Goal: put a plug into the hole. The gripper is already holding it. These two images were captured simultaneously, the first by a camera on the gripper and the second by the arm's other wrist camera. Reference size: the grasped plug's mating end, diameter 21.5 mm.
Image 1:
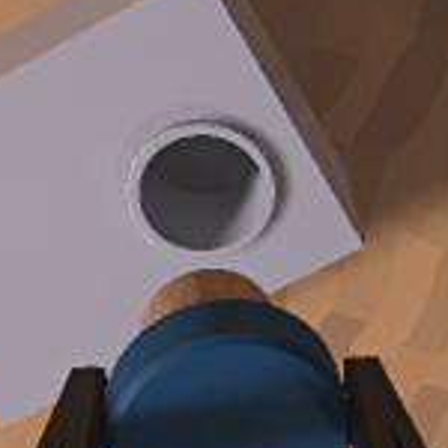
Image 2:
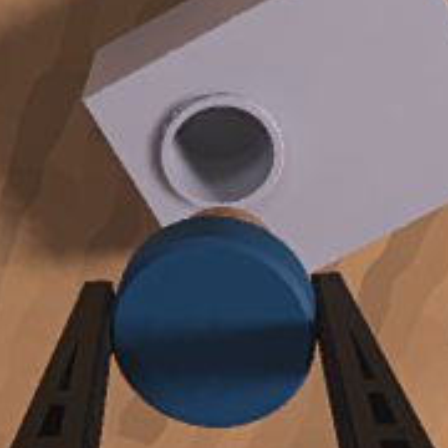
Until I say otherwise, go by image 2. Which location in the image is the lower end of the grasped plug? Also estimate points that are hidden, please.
(224, 259)
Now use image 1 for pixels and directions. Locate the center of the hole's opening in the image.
(201, 193)
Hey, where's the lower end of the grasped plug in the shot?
(208, 327)
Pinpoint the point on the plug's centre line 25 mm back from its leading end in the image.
(231, 444)
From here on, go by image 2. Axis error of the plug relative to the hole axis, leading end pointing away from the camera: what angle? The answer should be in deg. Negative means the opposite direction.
3
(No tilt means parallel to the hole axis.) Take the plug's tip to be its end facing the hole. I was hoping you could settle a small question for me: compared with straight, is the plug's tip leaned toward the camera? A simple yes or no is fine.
No
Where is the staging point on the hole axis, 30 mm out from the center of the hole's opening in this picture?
(226, 219)
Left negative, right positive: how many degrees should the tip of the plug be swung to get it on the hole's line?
-6°
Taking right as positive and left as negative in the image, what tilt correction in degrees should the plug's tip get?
-6°
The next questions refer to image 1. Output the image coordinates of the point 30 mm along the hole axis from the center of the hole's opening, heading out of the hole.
(202, 277)
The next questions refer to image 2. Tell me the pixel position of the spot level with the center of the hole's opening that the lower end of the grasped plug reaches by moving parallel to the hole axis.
(218, 155)
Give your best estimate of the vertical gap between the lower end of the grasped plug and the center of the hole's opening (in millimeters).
44.5 mm
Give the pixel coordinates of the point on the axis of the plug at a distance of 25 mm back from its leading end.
(211, 337)
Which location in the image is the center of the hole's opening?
(222, 155)
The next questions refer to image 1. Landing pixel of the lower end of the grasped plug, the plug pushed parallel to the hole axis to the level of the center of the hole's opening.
(206, 193)
